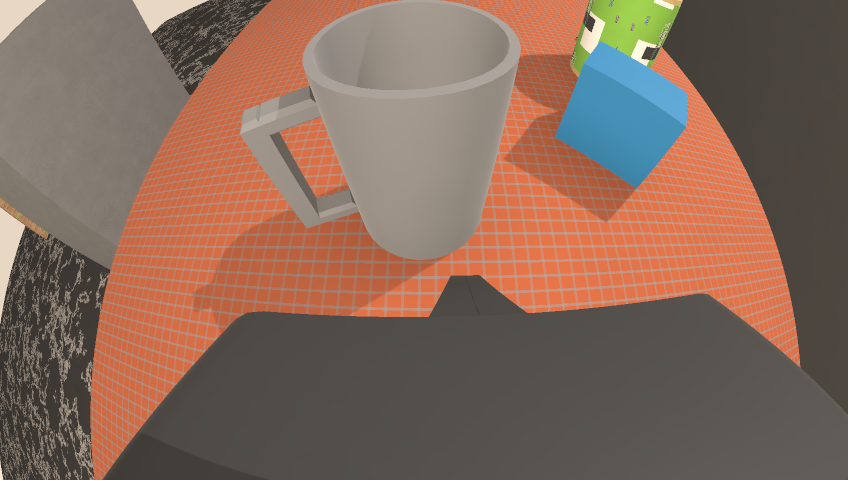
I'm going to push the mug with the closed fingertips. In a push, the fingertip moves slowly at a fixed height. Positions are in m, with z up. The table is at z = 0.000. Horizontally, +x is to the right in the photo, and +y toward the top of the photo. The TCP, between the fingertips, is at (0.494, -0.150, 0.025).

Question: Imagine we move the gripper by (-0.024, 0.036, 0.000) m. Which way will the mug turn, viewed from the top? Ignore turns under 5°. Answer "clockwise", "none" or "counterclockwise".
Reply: clockwise

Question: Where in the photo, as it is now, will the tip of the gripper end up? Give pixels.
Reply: (408, 206)

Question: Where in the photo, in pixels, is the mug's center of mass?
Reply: (403, 153)

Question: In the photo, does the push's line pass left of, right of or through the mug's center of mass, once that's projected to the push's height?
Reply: Left of it
